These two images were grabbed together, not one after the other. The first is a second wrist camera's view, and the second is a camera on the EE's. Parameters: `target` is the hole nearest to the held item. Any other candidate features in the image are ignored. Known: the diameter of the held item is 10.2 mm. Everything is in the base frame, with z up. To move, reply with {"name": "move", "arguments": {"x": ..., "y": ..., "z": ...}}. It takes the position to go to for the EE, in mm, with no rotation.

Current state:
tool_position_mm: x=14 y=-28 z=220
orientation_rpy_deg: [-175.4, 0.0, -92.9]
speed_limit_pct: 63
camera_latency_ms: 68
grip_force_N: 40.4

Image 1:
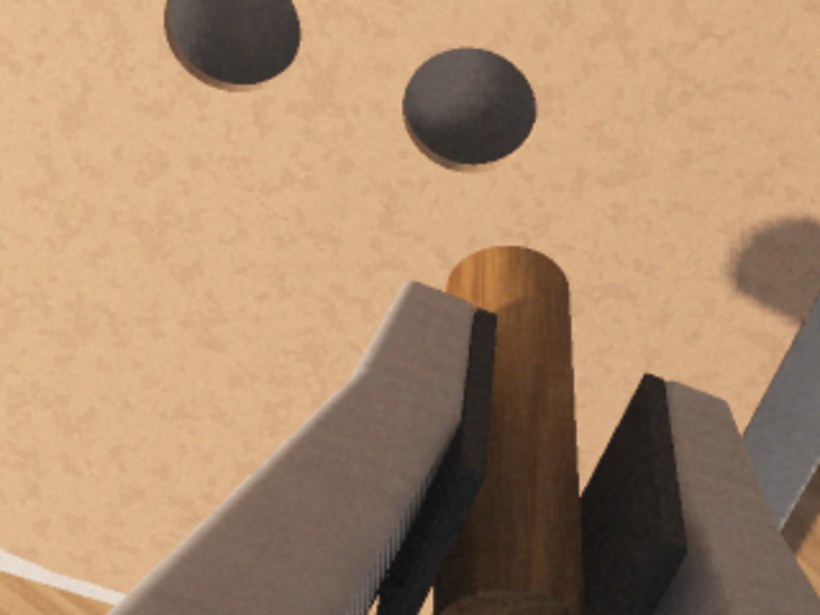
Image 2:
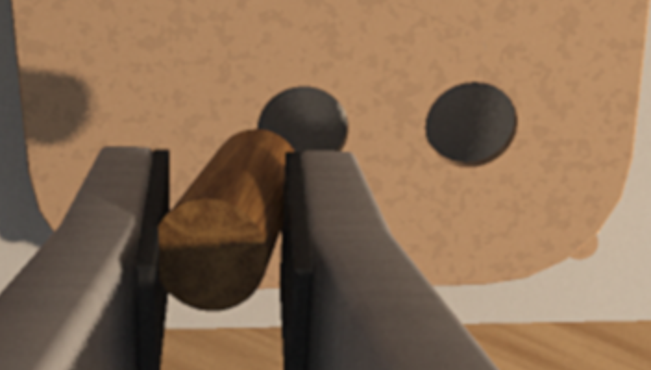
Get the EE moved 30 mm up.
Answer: {"name": "move", "arguments": {"x": 14, "y": -28, "z": 250}}
